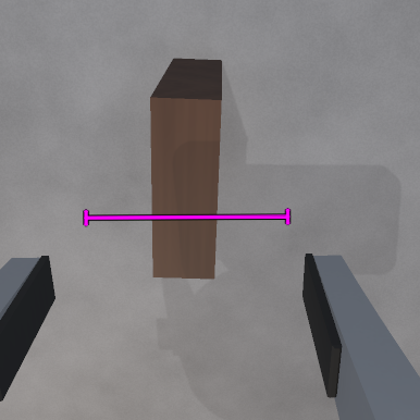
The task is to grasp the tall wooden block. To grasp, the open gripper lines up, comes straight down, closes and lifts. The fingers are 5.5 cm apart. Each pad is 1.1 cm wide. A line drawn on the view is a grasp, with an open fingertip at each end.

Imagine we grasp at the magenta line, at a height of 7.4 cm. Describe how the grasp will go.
The fingers miss it, and close on air.
